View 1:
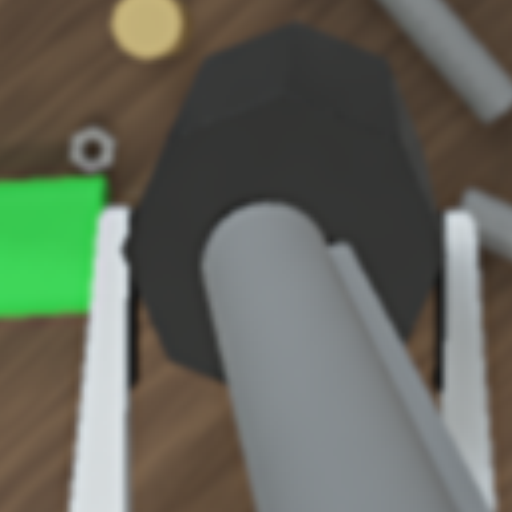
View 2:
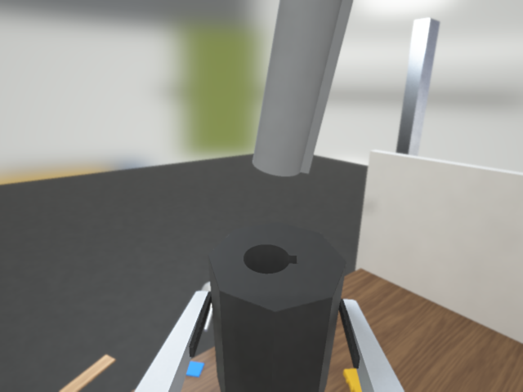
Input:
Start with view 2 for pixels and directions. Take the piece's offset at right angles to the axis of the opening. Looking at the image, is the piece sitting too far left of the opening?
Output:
No

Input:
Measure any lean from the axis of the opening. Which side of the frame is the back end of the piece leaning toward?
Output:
Right

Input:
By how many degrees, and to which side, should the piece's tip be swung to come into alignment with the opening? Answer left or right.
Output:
8.9 degrees, right

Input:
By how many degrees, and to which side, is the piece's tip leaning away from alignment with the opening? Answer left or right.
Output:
8.9 degrees, left

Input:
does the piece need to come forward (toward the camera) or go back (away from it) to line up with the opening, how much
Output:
forward, 8.4 mm

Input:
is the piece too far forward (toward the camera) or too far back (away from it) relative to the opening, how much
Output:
too far back, 8.4 mm
